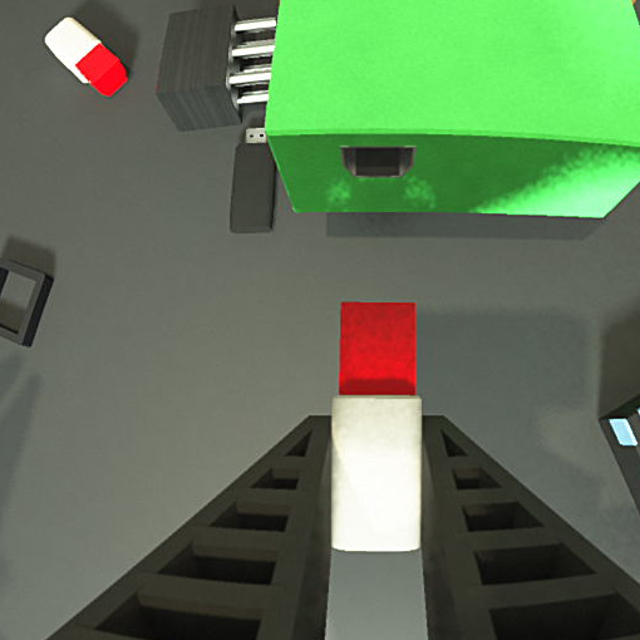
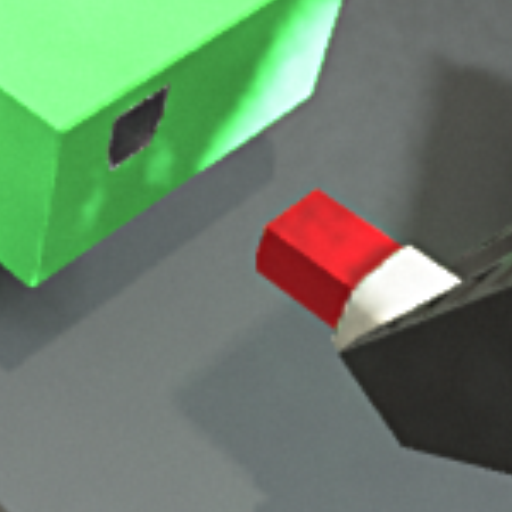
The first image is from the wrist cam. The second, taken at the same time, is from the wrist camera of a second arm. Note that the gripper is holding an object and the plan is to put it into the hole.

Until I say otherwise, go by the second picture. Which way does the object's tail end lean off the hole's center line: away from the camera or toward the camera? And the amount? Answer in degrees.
0°
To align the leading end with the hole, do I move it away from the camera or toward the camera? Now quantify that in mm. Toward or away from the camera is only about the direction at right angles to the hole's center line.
0.0 mm
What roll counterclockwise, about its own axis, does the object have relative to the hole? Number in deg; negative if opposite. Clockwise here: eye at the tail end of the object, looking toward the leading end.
0
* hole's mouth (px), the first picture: [377, 162]
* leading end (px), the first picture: [377, 309]
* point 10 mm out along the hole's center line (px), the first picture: [377, 207]
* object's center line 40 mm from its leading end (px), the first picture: [375, 524]
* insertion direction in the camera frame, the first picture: [0.00, -0.97, 0.23]
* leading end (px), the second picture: [281, 232]
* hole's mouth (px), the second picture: [136, 129]
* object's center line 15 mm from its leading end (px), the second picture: [361, 289]
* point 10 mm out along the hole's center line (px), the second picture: [181, 161]
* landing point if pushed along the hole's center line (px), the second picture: [135, 129]
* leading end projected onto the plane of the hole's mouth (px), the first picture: [377, 162]
